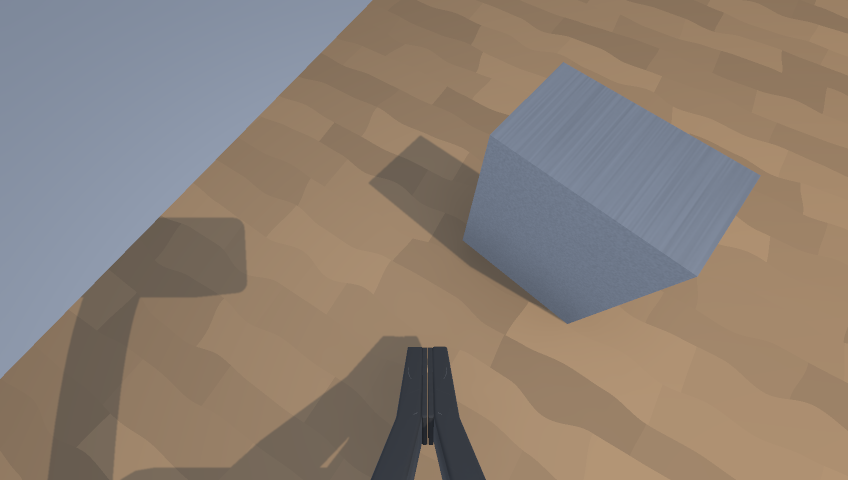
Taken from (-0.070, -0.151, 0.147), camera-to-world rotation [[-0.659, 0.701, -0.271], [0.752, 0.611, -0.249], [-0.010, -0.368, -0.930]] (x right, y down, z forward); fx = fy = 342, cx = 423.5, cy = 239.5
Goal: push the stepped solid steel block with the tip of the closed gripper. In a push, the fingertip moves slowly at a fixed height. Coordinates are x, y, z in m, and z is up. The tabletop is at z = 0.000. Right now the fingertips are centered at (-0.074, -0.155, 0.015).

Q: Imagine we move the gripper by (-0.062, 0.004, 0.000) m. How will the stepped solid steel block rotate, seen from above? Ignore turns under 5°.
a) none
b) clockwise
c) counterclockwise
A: a

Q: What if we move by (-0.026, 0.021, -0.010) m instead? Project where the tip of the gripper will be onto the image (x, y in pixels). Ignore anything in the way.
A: (509, 346)

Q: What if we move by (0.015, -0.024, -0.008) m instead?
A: (356, 348)

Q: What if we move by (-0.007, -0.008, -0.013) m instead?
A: (423, 334)

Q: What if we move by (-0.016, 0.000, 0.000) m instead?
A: (455, 326)
